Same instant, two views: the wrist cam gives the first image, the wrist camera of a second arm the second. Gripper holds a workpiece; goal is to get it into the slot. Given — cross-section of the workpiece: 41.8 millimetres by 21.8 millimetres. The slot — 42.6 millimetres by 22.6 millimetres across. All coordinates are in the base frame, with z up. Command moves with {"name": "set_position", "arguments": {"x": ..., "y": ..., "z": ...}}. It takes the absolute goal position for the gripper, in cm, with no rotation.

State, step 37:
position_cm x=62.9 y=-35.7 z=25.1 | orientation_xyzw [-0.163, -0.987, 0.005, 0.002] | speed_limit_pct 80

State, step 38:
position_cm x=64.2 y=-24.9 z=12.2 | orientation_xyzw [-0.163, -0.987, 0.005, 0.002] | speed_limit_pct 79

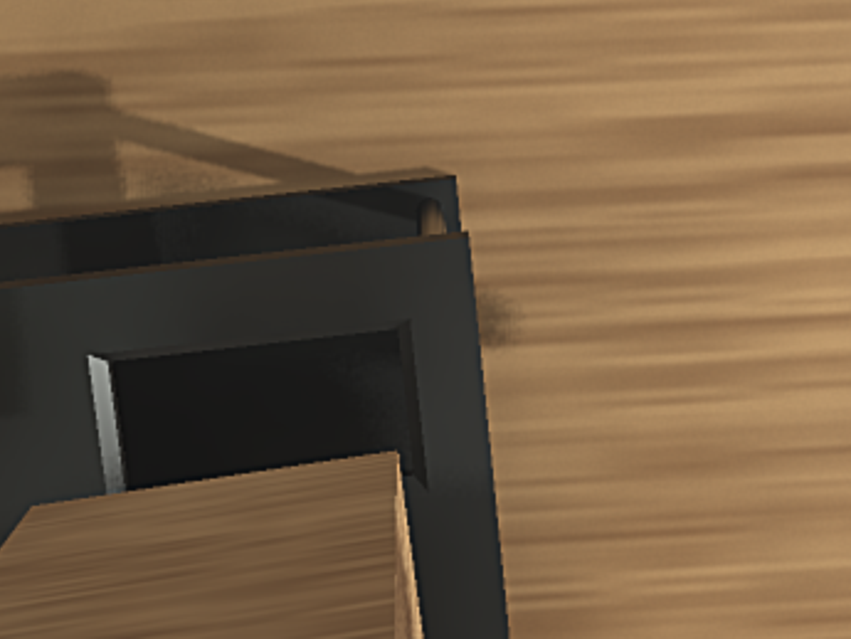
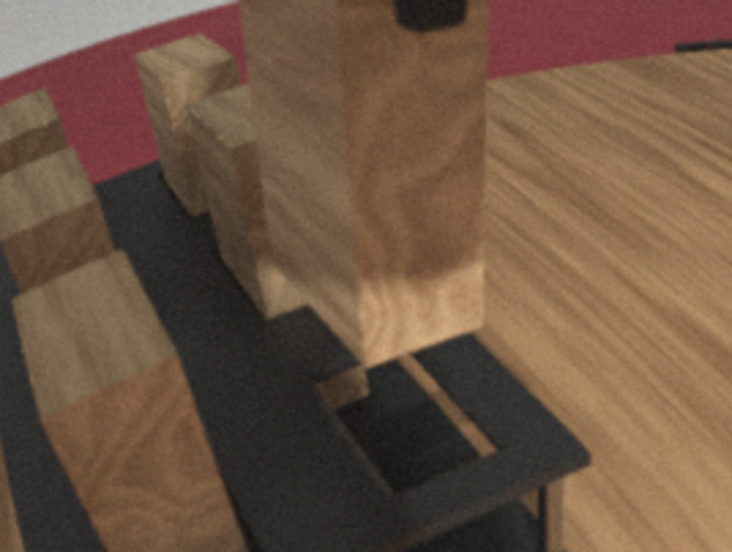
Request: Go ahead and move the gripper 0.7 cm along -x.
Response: {"name": "set_position", "arguments": {"x": 63.5, "y": -24.9, "z": 12.2}}
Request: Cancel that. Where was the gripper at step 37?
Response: x=62.9 y=-35.7 z=25.1
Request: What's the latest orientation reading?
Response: [-0.163, -0.987, 0.005, 0.002]
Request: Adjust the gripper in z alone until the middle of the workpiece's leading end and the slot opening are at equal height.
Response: {"name": "set_position", "arguments": {"x": 64.2, "y": -24.9, "z": 9.3}}
